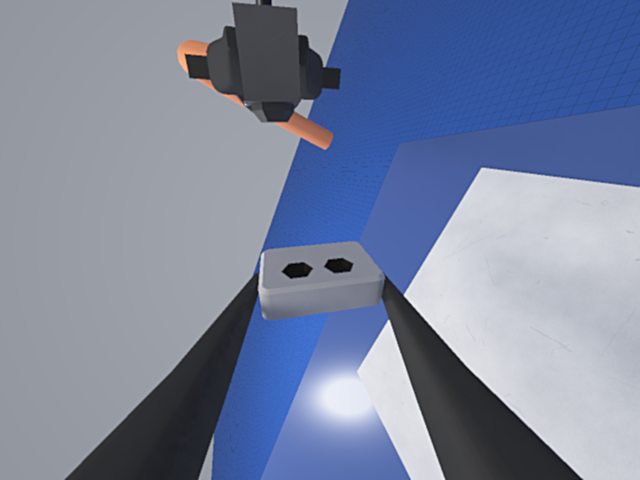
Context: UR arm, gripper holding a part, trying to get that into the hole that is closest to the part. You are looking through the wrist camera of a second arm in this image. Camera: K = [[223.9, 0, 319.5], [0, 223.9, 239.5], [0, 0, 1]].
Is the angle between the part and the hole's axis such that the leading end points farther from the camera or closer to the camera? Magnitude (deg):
1° farther

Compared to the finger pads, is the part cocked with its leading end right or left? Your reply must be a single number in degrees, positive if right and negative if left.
2

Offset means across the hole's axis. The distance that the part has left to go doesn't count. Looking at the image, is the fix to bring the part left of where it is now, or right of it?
The fix is to bring it right.

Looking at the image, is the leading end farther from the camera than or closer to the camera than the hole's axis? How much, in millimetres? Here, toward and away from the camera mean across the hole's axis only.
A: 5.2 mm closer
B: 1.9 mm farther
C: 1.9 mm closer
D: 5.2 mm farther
B

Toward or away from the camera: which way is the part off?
Away from the camera
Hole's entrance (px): (297, 269)
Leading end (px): (274, 122)
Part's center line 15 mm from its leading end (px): (270, 70)
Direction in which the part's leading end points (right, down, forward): [0.00, 0.90, 0.44]
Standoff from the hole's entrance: 62.2 mm
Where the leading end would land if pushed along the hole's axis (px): (286, 268)
